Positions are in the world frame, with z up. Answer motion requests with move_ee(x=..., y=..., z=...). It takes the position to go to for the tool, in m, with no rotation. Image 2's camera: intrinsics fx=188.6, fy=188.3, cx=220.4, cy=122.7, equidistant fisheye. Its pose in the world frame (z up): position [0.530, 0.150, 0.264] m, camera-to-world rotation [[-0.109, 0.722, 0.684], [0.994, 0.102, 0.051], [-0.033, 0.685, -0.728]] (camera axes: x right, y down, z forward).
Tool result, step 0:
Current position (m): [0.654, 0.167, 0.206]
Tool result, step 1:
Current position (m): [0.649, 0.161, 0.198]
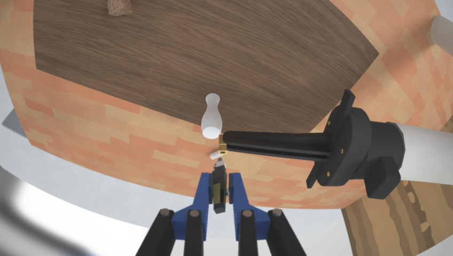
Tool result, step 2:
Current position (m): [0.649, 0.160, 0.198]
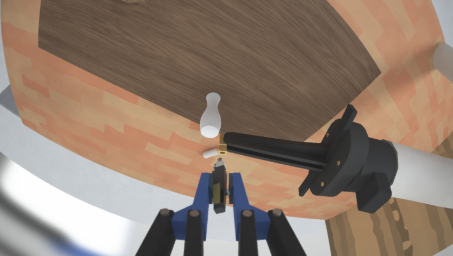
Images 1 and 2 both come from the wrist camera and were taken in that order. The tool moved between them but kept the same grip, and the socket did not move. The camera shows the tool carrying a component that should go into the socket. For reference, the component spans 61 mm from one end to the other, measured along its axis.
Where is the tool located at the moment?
[0.649, 0.160, 0.198]

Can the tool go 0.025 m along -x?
move_ee(x=0.624, y=0.160, z=0.198)

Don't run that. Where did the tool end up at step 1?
[0.649, 0.161, 0.198]
